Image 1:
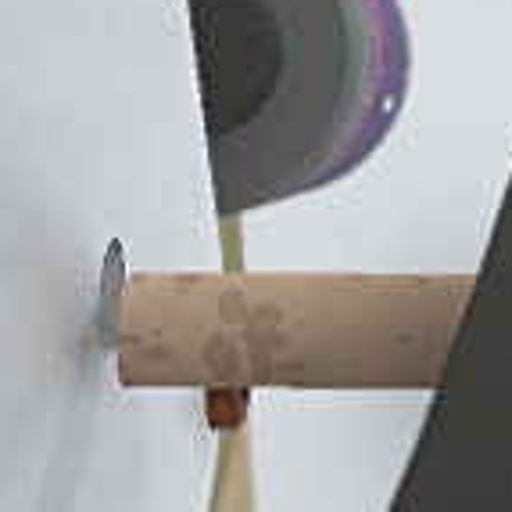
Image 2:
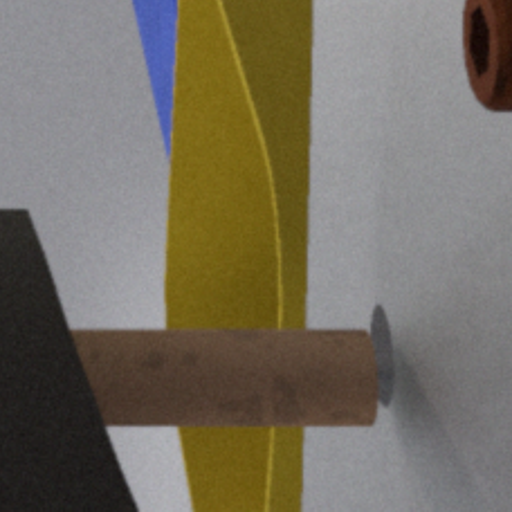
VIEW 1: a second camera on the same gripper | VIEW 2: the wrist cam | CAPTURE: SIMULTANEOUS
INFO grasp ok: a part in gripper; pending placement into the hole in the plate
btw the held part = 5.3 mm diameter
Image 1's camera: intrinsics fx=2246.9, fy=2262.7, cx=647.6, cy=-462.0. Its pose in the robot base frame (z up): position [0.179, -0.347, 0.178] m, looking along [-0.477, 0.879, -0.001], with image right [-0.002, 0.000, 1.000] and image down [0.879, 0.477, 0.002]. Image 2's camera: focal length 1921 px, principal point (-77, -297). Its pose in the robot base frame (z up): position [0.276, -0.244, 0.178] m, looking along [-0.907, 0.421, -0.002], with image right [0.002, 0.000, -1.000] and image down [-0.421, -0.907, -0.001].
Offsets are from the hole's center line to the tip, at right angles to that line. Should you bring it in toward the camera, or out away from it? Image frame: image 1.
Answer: Out away from it
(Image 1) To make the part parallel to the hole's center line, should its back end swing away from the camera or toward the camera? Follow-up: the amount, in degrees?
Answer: 0°
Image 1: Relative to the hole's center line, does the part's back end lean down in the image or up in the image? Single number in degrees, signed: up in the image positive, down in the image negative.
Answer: 0
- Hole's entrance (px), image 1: (111, 297)
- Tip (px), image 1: (129, 329)
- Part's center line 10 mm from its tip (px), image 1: (334, 330)
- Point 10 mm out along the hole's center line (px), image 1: (313, 298)
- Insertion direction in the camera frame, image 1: [-1.00, 0.00, 0.00]
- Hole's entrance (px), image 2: (381, 355)
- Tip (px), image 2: (367, 377)
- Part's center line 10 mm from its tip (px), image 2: (192, 377)
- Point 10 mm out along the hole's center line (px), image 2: (209, 355)
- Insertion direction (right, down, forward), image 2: [1.00, 0.00, 0.00]
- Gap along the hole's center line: 1 mm
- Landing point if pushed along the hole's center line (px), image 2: (390, 377)
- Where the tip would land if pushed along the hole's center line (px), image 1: (101, 329)
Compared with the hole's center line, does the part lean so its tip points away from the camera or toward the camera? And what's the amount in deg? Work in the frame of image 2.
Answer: 0°
